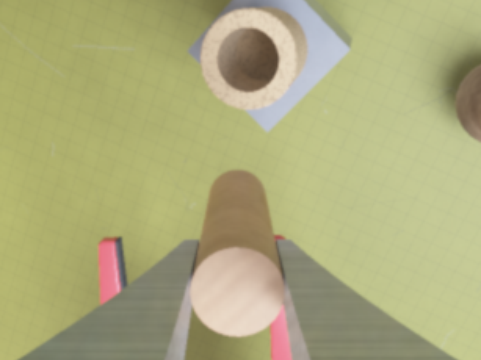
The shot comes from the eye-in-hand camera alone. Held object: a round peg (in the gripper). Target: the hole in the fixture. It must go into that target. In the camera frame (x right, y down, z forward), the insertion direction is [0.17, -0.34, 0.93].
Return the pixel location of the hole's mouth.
(248, 60)
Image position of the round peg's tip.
(237, 197)
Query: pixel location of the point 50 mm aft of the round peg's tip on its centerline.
(237, 241)
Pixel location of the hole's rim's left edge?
(217, 59)
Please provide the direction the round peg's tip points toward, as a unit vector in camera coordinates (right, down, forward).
[0.00, -0.29, 0.96]
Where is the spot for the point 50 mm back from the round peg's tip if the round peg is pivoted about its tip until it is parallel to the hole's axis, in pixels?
(202, 253)
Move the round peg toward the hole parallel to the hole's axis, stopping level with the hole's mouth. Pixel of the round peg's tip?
(239, 194)
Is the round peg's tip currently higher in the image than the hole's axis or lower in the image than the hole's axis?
Lower
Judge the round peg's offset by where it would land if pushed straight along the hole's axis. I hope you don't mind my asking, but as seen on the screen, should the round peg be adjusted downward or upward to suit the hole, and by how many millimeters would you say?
Upward, 40.3 mm
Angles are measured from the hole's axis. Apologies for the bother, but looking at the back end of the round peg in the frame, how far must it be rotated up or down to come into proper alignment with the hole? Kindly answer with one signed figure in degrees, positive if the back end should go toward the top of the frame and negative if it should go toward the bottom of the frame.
-4°
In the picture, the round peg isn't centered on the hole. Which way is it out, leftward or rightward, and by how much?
Leftward, 2.4 mm
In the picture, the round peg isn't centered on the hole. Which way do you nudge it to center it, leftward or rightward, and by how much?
Rightward, 2.4 mm
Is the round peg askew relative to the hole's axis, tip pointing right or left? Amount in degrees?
Left, 10°
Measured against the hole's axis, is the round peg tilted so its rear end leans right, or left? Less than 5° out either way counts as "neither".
Right
